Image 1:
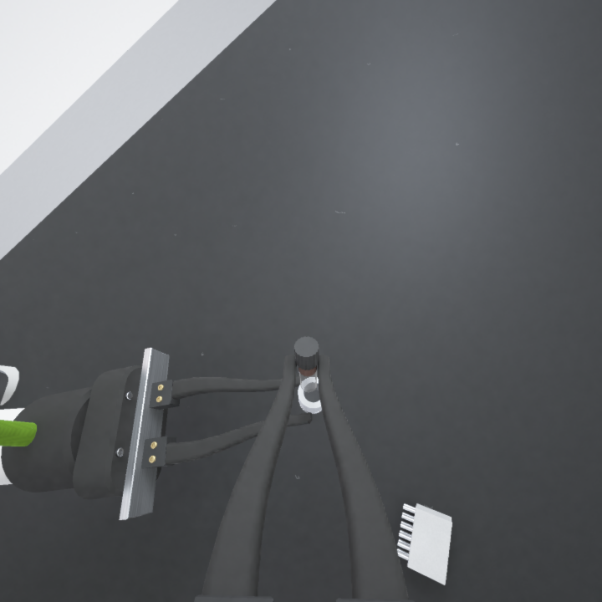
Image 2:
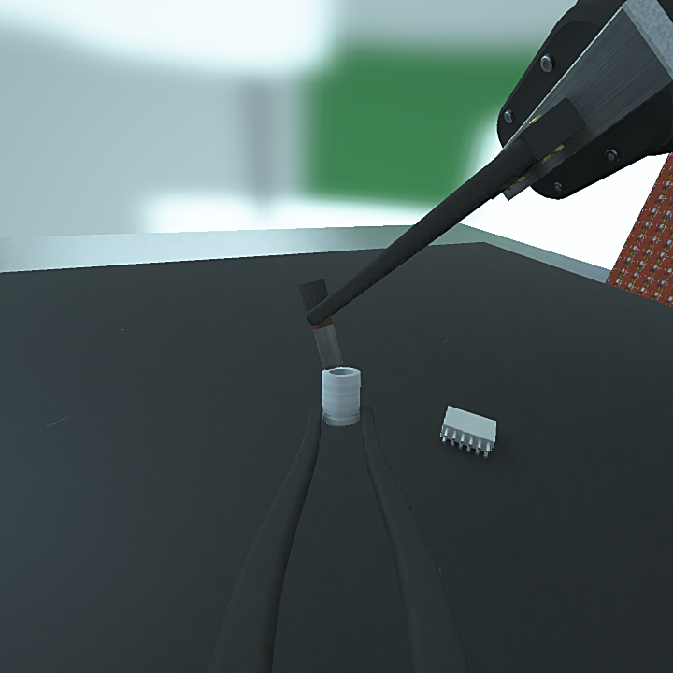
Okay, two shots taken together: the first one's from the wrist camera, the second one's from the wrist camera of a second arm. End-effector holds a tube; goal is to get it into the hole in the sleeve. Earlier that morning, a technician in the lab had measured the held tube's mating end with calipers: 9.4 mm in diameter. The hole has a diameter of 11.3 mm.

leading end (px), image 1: [308, 385]
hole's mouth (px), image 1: [313, 392]
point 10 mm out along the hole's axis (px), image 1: [313, 388]
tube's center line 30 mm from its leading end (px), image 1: [307, 356]
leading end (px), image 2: [333, 366]
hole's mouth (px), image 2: [341, 371]
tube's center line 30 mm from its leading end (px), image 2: [316, 302]
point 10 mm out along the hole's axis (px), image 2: [341, 350]
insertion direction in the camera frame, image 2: [0.00, 0.99, 0.14]
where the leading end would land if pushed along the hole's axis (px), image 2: [333, 372]
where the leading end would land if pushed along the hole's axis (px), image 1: [308, 386]
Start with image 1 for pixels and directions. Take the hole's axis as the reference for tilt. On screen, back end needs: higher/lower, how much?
Lower, 14.3°
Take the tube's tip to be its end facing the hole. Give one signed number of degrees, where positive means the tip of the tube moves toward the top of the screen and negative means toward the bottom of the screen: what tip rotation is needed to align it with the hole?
14.3
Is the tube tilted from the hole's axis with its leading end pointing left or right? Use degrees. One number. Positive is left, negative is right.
-1.9
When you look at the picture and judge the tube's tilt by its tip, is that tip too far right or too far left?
The tip is too far right.
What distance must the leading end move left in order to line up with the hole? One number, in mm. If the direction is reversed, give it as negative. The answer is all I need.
-2.6
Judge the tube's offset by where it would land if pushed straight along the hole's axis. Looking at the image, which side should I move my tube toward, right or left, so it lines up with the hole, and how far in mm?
Right, 2.6 mm
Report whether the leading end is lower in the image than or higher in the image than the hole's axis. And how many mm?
higher, 3.2 mm
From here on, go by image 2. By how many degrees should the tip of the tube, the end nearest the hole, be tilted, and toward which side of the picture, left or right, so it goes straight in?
14.5° to the left
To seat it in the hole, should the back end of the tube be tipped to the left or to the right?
right
